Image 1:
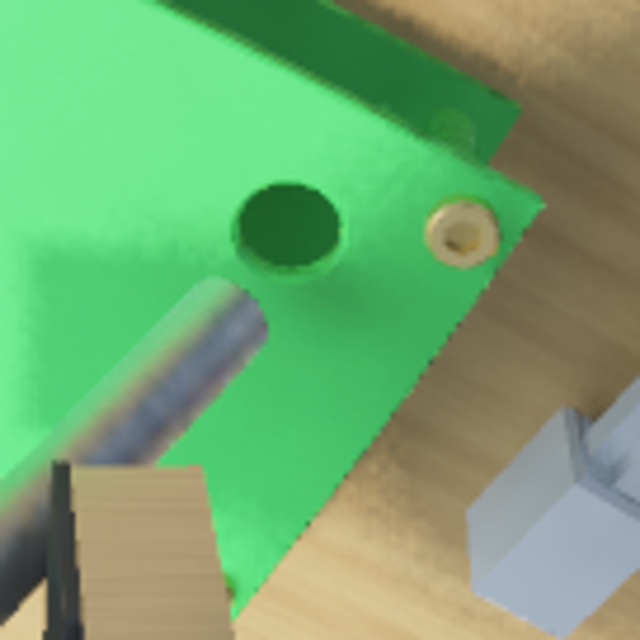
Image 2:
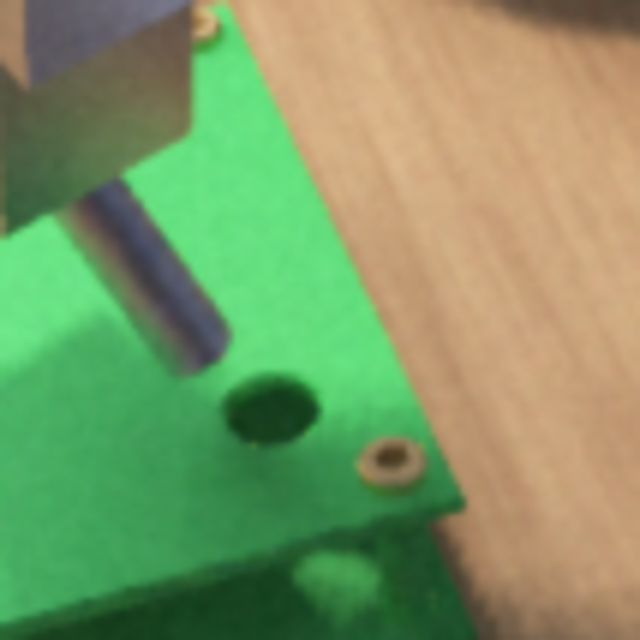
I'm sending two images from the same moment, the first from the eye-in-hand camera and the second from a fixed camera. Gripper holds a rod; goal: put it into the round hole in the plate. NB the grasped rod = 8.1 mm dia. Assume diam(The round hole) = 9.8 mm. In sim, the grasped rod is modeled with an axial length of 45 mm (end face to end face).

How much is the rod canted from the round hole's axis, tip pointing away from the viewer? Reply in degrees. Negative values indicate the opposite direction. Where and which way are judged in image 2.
-19
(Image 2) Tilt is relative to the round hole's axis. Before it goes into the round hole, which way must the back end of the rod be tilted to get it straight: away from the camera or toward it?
The back end must be tilted 19° toward the camera.
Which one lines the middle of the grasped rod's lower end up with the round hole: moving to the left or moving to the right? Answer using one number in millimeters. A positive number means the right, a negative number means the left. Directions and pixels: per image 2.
6
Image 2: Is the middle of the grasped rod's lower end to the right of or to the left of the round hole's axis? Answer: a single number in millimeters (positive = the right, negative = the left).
-6
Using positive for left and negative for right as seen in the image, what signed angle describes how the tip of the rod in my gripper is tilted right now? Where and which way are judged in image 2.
-25°
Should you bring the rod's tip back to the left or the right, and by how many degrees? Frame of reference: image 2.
The left, 25°
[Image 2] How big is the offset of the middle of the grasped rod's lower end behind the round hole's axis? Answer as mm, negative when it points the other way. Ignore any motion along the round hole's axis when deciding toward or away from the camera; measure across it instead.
1
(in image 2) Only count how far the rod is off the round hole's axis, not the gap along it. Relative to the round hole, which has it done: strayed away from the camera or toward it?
away
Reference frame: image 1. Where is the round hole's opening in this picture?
(289, 232)
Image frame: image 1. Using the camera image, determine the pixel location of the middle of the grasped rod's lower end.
(235, 310)
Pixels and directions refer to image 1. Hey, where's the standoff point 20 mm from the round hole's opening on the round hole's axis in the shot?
(280, 357)
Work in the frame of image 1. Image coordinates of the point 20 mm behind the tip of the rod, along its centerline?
(99, 451)
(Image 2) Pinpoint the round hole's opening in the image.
(273, 407)
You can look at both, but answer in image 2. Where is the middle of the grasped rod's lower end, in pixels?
(205, 358)
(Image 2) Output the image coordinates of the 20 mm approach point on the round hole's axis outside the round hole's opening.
(251, 258)
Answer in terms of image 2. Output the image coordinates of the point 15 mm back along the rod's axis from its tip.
(120, 242)
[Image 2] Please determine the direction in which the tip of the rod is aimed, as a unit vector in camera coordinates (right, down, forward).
[0.55, 0.76, 0.34]
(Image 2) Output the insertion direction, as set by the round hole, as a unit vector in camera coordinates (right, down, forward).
[0.11, 0.75, 0.66]
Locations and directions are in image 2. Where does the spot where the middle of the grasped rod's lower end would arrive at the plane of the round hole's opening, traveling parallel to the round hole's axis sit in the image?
(213, 408)
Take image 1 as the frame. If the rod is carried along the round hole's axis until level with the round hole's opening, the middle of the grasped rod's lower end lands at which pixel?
(240, 269)
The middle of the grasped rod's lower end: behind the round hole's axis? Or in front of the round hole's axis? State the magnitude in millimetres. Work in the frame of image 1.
4 mm behind
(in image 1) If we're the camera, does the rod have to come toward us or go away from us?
toward us
